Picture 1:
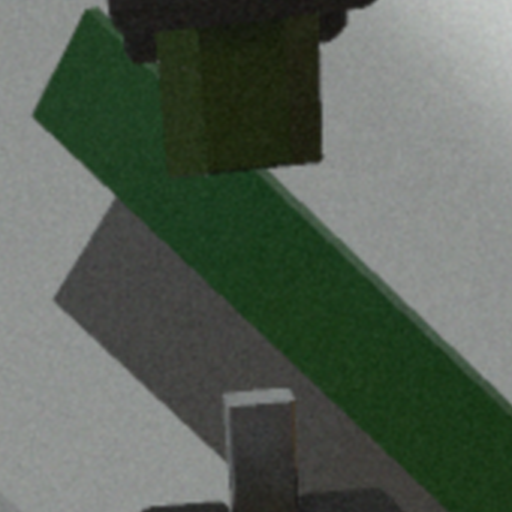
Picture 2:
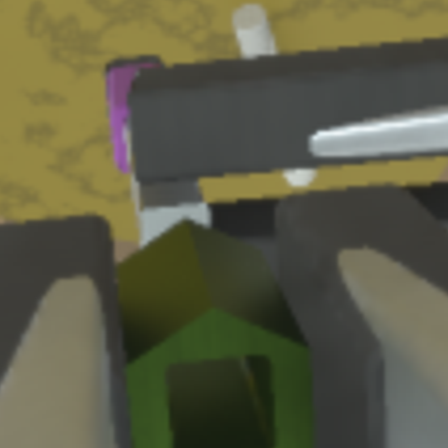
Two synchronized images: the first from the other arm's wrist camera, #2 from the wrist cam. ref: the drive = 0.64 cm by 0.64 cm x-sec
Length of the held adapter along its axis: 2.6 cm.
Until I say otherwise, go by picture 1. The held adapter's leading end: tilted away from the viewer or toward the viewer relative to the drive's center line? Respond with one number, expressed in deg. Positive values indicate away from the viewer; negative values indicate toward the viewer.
0.0
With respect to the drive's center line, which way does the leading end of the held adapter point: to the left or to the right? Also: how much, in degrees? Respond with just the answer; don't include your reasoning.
0.0°
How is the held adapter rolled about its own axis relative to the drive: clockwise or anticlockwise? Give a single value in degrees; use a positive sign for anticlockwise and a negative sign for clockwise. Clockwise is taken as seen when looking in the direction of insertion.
0.0
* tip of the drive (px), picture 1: (257, 396)
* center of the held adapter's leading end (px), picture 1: (245, 171)
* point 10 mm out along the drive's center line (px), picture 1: (251, 286)
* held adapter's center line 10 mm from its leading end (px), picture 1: (237, 40)
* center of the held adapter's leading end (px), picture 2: (191, 296)
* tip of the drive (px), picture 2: (176, 239)
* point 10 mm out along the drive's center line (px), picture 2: (183, 266)
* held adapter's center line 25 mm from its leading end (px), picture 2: (219, 403)
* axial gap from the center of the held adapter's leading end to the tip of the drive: 19.7 mm
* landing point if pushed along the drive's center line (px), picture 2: (176, 239)
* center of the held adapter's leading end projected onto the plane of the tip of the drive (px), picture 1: (257, 396)
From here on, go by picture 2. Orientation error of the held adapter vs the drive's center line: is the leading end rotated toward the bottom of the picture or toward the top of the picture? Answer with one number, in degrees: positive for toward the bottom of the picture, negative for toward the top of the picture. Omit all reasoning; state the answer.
0.0
